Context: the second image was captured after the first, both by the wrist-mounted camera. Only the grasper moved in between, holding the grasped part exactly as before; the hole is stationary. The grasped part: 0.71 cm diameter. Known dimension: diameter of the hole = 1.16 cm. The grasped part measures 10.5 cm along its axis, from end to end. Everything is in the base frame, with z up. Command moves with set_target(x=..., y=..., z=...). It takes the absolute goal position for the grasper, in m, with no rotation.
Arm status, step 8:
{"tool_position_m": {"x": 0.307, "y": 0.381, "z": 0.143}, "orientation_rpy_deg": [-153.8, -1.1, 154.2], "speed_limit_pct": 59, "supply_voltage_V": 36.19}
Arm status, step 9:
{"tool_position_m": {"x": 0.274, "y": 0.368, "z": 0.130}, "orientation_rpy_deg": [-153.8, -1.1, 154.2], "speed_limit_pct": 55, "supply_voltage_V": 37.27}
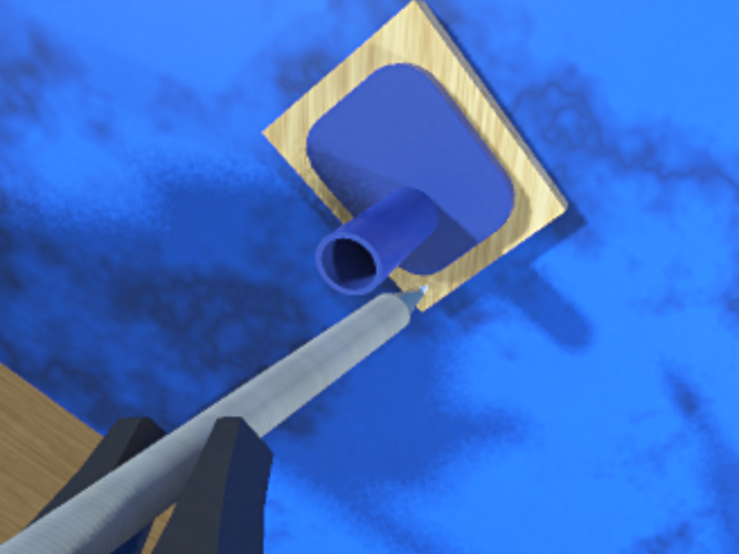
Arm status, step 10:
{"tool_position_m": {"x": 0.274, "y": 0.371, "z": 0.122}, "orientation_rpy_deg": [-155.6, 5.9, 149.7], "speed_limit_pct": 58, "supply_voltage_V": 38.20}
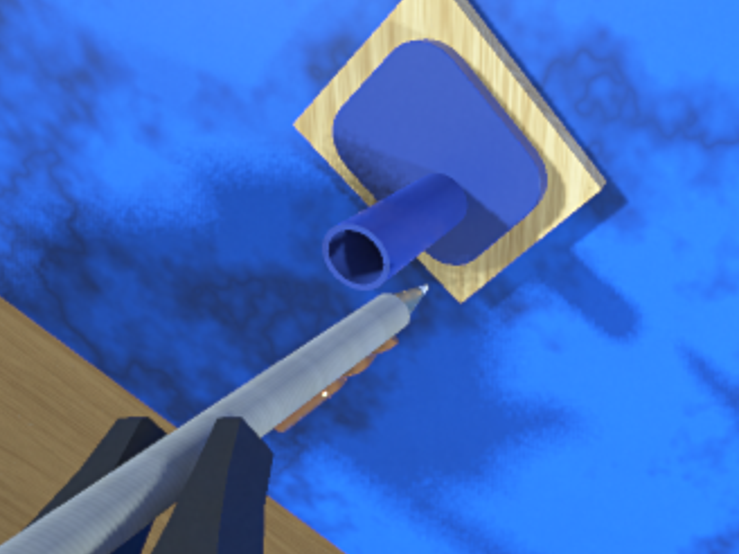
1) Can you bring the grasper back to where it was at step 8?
set_target(x=0.307, y=0.381, z=0.143)
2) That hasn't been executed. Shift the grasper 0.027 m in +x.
set_target(x=0.301, y=0.371, z=0.122)
